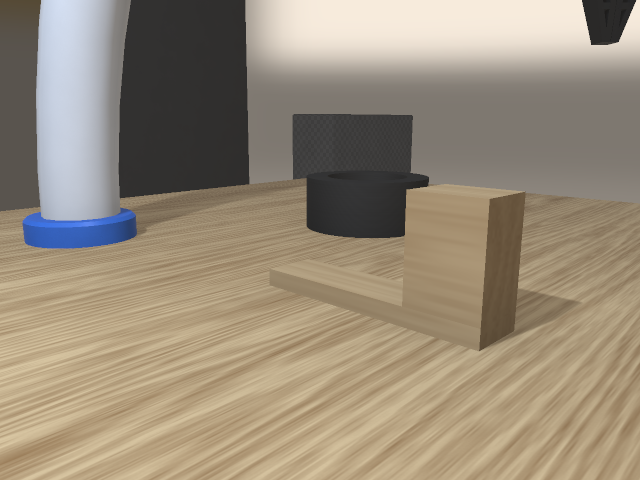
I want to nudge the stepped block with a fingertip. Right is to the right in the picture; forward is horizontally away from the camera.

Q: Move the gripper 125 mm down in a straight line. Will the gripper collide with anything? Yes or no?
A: No
